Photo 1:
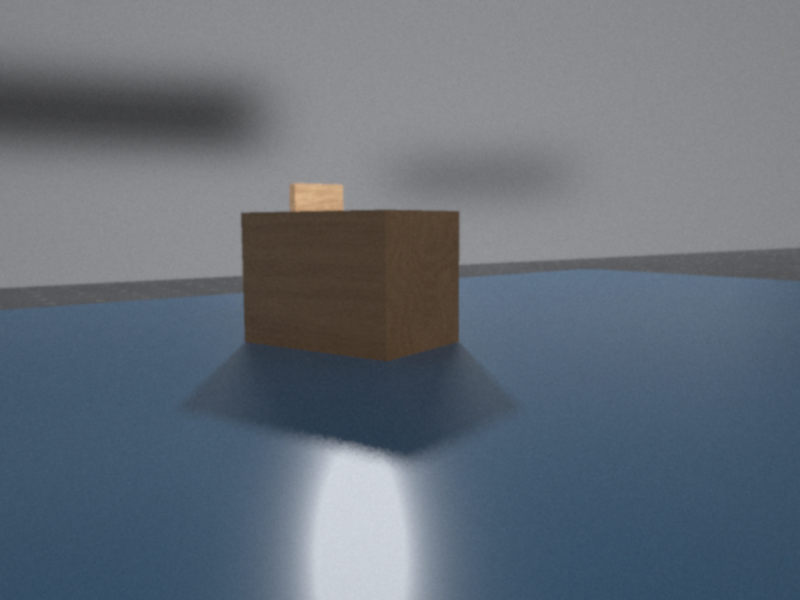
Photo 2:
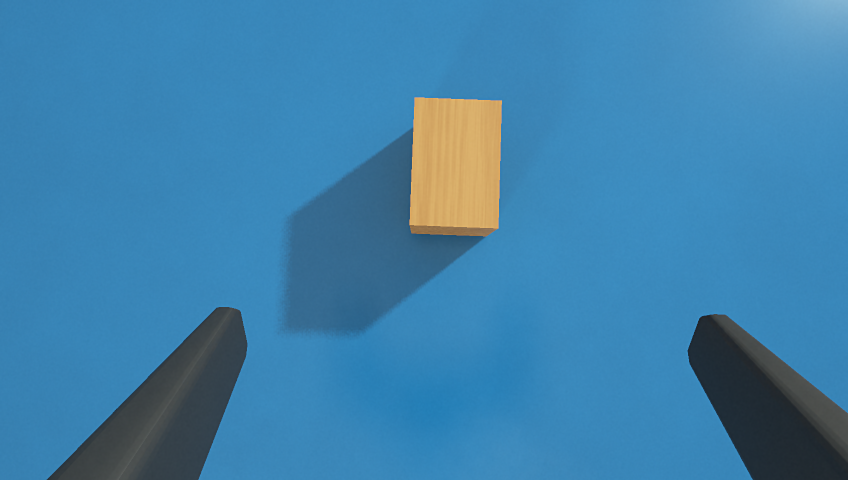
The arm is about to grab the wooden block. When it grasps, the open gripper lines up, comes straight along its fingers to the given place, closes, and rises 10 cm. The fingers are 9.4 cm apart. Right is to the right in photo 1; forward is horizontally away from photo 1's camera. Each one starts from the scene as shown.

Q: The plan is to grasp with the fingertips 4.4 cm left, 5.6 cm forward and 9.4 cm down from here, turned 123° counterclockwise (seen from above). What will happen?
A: It slips out as the fingers close.

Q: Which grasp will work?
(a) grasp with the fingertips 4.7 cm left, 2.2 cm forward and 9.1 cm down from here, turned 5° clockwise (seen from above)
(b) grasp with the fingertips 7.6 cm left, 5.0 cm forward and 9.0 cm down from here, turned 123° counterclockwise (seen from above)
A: (a)

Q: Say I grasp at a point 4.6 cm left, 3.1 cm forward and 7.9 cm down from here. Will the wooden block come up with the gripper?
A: Yes

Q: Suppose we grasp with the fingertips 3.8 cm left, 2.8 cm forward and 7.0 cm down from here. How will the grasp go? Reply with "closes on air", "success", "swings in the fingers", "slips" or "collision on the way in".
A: success

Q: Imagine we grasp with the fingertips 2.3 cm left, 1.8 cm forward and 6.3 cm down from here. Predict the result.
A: The fingers miss it, and close on air.

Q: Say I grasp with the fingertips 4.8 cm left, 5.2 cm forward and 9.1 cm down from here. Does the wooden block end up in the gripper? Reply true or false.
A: true

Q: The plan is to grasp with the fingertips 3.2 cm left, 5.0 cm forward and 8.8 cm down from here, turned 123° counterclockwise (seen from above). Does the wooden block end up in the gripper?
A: No.

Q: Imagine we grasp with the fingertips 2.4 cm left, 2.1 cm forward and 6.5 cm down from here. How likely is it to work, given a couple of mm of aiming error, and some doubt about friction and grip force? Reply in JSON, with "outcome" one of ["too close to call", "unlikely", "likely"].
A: {"outcome": "too close to call"}

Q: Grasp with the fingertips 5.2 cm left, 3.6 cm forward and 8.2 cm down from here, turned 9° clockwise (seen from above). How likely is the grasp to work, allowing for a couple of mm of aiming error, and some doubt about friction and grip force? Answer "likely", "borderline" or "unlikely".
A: likely

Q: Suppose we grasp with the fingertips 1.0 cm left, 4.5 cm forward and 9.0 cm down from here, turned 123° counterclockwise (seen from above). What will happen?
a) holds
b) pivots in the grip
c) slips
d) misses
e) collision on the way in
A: e

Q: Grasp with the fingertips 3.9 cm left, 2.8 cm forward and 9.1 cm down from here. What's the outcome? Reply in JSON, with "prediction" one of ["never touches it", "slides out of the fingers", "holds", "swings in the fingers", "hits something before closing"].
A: {"prediction": "holds"}
